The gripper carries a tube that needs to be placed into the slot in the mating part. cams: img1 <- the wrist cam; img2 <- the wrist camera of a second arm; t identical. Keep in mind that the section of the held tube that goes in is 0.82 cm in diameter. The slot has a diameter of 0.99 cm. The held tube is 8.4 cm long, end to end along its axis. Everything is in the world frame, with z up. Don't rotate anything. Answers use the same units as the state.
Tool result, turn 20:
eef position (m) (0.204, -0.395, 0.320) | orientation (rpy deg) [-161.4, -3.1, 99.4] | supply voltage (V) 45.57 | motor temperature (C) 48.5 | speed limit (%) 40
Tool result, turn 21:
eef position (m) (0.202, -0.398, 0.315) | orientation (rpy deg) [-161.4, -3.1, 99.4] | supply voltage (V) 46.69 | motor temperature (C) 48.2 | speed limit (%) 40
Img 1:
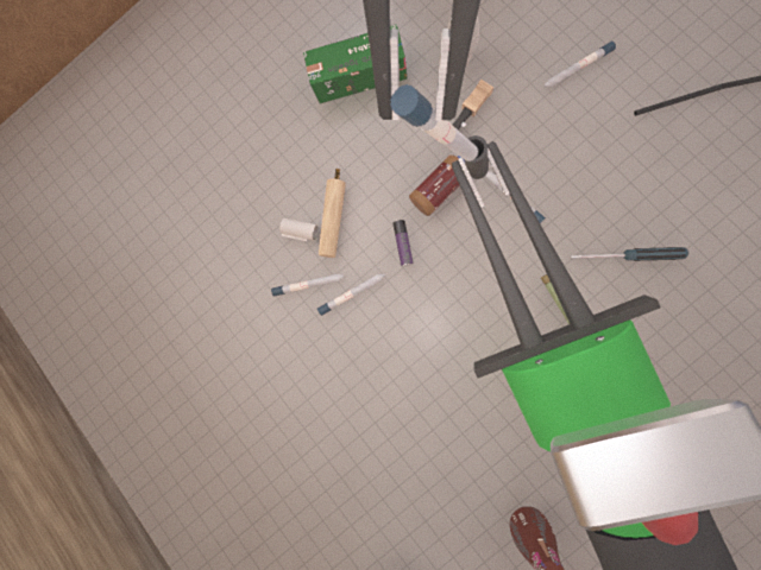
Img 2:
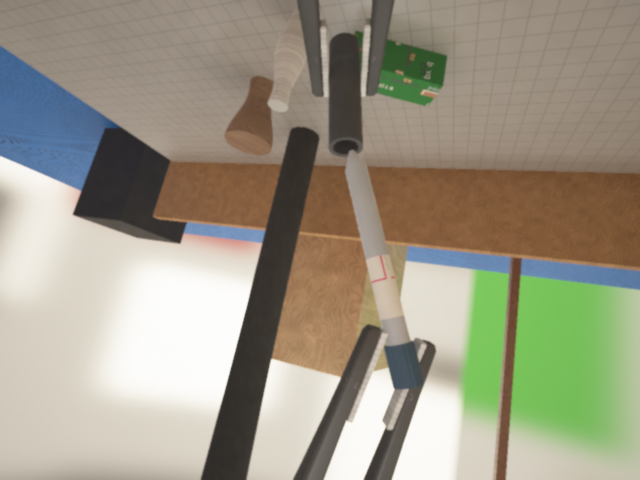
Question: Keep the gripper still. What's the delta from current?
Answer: (0.000, 0.000, 0.000)
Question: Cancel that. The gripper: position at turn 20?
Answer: (0.204, -0.395, 0.320)
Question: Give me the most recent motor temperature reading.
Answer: 48.2 C
